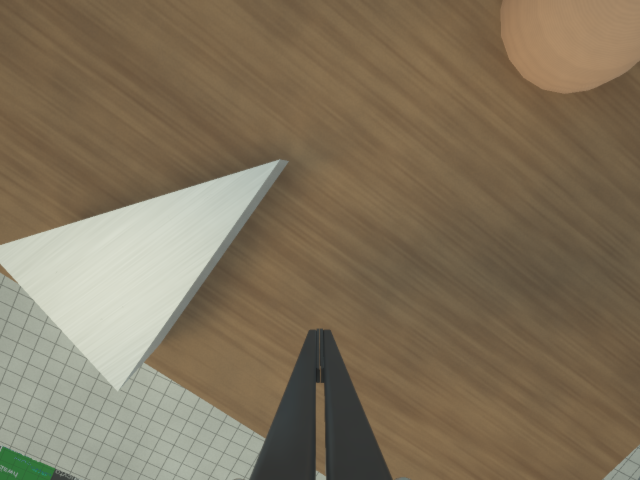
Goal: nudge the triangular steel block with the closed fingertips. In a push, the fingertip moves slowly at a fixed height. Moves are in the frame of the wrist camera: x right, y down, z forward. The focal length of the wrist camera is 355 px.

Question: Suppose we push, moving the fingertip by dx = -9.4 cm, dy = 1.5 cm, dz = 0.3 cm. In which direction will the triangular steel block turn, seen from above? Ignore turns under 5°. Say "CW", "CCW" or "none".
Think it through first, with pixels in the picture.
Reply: The push goes from [319, 335] to [96, 368].
In the picture, it goes mostly left.
The center of mass is at [149, 259]. Projected to the push's height, it's at [133, 267].
The push's line passes below the center of mass.
Pushing left, below the center of mass, turns it clockwise.
Answer: CW
